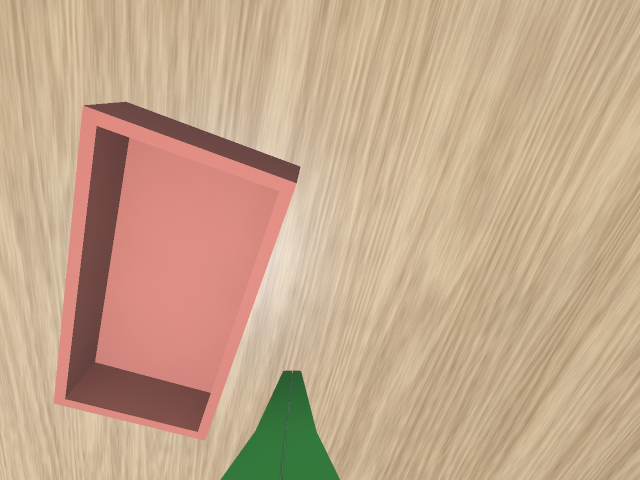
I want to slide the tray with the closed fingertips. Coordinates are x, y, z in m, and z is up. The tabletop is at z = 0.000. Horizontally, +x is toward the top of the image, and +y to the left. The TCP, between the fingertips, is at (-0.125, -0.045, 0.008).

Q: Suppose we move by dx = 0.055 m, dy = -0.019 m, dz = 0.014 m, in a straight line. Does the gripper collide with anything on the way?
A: No

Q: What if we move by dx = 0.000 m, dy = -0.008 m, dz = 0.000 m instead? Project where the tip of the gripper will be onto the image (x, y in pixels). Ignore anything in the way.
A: (310, 373)

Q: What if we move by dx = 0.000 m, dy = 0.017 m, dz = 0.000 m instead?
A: (251, 373)
